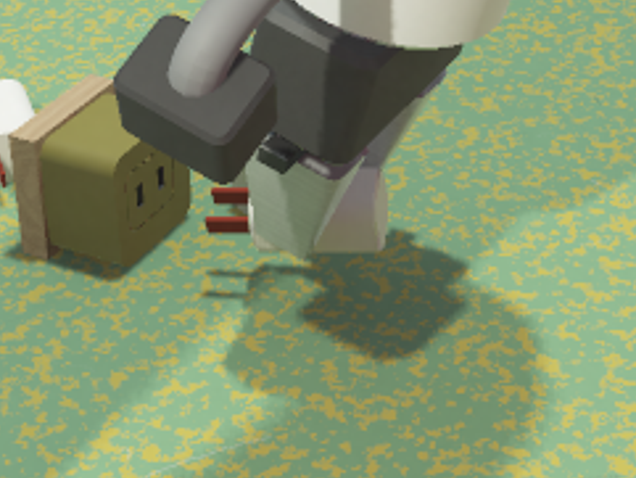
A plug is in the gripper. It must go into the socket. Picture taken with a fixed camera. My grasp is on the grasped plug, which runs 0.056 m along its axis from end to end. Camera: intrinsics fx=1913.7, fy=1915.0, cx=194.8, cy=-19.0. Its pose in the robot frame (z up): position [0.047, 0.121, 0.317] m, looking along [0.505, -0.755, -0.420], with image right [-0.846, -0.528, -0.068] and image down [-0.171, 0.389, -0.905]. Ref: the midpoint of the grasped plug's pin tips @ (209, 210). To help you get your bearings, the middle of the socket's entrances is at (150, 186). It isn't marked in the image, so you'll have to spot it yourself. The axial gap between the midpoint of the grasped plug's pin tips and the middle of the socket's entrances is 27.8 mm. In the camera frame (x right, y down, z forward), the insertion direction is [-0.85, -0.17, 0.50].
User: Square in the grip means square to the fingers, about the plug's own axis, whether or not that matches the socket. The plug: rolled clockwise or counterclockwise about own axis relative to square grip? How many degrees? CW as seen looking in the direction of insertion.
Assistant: Unclear from this view: somewhere between 13 degrees counterclockwise and 41 degrees counterclockwise. I'd look again from closer, or from another side.
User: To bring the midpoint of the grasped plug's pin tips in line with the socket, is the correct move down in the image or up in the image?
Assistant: Up
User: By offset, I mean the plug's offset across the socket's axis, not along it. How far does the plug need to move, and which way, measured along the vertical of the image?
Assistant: 2.5 mm toward the top
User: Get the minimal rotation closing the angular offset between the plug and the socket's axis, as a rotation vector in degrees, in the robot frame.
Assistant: [0, -4, -20]
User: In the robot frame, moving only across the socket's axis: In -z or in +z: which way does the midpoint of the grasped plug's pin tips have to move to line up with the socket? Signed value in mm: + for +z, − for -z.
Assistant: -2.4
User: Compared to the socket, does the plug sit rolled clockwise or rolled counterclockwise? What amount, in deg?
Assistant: Can't tell exactly from this view: probably between 13 degrees counterclockwise and 41 degrees counterclockwise. I'd look again from closer, or from another side.
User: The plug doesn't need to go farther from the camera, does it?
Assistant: Yes, it does.
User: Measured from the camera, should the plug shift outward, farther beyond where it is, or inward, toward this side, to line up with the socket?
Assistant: Outward
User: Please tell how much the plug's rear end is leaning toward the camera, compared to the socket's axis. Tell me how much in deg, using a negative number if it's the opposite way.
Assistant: -14
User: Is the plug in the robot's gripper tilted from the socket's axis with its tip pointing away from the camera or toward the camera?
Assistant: Toward
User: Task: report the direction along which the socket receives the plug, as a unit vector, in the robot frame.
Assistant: [1.00, 0.00, 0.00]
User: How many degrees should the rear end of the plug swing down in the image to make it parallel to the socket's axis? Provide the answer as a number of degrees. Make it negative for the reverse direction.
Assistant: +15
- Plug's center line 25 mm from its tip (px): (285, 210)
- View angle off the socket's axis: 60 degrees
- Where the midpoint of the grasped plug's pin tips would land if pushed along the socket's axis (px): (137, 191)
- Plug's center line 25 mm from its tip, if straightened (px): (276, 229)
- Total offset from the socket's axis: 7.9 mm
